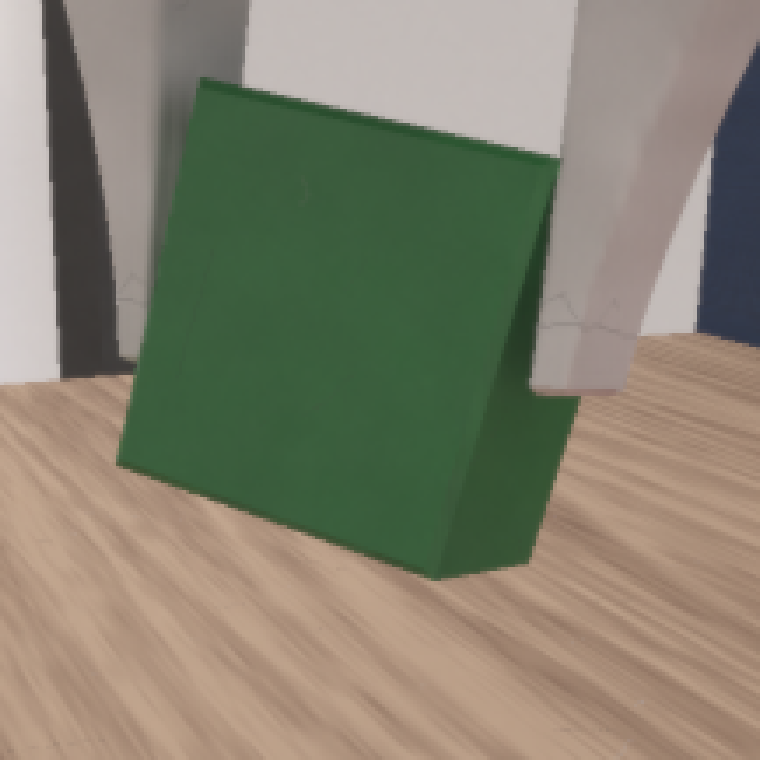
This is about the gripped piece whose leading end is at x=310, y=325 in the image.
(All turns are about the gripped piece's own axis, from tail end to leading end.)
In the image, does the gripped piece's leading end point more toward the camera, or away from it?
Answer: Toward
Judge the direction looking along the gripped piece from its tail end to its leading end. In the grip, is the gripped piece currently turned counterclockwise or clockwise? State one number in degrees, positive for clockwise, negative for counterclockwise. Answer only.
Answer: -11
